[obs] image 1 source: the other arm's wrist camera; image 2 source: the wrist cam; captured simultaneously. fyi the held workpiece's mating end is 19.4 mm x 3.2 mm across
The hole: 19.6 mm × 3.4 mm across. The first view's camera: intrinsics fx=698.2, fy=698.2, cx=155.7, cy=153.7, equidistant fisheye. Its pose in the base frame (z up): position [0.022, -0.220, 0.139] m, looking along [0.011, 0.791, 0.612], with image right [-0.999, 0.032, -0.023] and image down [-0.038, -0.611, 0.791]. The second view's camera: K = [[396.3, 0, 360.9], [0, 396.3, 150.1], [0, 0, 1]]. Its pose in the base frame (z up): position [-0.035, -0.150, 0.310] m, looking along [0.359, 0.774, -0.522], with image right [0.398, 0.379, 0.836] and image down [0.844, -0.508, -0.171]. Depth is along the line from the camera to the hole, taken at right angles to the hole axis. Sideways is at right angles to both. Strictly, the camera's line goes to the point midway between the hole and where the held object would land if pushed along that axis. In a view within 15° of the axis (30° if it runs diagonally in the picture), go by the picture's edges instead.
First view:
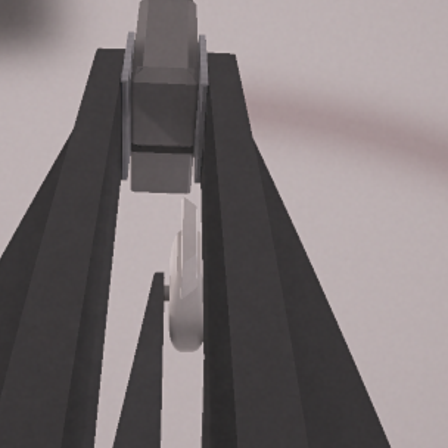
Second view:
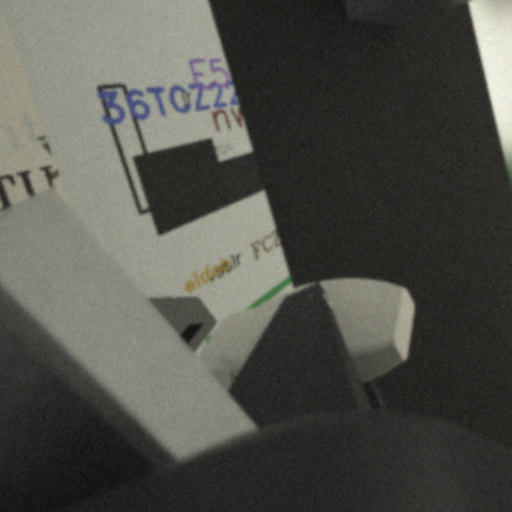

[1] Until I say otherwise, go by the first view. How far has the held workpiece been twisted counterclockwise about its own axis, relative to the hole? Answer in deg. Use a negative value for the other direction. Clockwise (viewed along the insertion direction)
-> 0.0
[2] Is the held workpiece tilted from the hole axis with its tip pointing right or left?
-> Left
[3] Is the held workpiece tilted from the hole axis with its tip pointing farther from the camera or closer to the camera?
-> Closer
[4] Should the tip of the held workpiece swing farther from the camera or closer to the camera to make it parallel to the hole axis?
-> Farther
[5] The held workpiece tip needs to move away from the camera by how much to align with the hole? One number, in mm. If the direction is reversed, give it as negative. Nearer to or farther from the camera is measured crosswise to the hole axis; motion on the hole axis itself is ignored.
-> +1.0
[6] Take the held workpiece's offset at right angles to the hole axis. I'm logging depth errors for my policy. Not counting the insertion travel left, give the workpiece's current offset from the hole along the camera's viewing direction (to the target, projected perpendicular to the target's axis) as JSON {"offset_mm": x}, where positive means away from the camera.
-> {"offset_mm": -1.0}
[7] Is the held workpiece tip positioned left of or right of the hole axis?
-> Right
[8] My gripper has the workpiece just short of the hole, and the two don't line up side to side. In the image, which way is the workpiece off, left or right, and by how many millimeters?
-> Right, 6.2 mm
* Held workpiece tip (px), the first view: (189, 229)
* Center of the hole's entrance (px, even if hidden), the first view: (162, 145)
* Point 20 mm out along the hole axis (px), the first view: (159, 222)
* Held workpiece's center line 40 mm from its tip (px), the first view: (186, 325)
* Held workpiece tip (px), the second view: (212, 345)
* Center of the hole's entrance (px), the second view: (172, 353)
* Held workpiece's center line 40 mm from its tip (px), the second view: (385, 324)
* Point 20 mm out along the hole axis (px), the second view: (230, 360)
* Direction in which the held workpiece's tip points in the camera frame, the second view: [-0.87, 0.29, 0.40]
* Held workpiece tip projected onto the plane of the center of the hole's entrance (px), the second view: (154, 340)
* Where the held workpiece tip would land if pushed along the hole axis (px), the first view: (196, 150)
